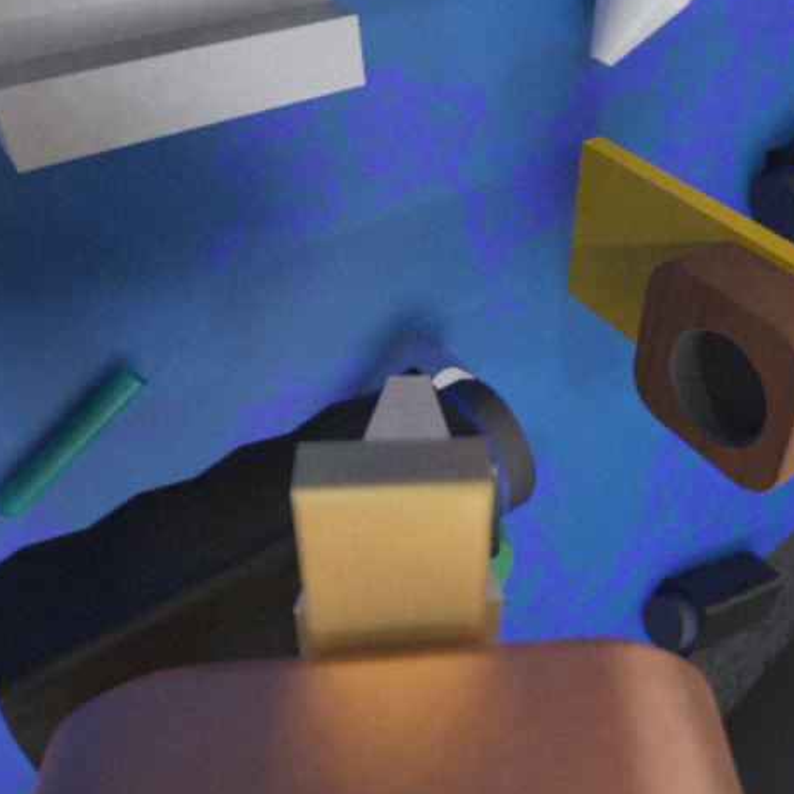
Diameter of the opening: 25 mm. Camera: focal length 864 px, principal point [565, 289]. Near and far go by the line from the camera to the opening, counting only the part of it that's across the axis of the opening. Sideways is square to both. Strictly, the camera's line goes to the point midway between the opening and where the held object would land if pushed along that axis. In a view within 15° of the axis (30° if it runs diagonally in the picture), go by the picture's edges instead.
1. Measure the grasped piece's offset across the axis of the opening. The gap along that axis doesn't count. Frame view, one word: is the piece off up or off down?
up
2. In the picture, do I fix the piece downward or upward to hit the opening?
Fix it downward in the picture.
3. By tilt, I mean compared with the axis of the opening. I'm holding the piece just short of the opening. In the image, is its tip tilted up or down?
Up
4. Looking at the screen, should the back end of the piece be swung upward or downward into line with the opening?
upward
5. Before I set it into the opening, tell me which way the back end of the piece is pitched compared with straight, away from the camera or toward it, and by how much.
Away from the camera by 3.4°
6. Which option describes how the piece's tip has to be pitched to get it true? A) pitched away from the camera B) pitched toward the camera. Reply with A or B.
A
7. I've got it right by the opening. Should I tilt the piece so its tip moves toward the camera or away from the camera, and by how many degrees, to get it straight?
Tip away from the camera, 3.4°
